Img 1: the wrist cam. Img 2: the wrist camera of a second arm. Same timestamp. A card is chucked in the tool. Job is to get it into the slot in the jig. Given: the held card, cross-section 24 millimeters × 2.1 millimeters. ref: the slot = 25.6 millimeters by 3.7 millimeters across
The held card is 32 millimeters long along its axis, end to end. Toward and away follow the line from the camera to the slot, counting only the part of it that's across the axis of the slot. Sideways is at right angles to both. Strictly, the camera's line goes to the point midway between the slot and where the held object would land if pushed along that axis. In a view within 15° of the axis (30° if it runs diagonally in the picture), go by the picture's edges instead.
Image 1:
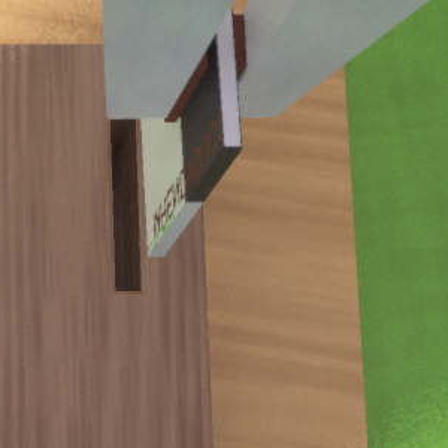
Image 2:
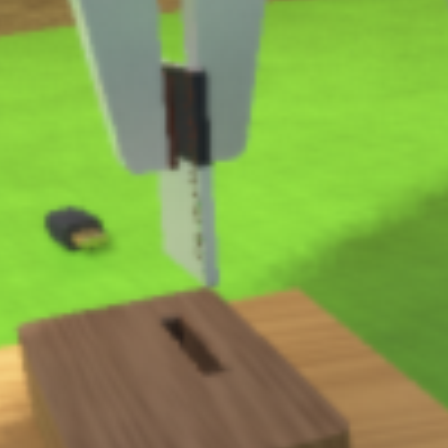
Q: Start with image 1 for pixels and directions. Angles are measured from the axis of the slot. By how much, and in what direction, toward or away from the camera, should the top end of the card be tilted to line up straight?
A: 4.1° toward the camera
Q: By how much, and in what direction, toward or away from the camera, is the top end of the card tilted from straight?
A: 4.1° away from the camera
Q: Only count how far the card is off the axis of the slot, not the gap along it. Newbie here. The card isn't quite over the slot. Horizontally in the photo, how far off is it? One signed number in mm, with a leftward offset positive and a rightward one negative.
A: -0.8 mm
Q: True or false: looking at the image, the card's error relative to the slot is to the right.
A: True
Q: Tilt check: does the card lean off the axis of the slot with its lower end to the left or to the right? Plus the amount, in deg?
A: left, 0.2°
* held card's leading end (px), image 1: (151, 170)
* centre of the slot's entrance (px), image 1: (126, 202)
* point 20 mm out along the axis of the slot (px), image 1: (155, 148)
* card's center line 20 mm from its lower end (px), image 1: (193, 96)
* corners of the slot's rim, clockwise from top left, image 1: (110, 117), (136, 117), (142, 289), (116, 290)
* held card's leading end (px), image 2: (190, 268)
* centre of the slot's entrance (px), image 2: (192, 342)
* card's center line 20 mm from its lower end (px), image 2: (181, 142)
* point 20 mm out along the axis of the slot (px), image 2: (180, 223)
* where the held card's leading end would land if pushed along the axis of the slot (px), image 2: (197, 341)
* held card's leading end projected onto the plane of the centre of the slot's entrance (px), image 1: (132, 202)
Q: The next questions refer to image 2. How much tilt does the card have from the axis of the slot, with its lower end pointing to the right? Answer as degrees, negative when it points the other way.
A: -1.3
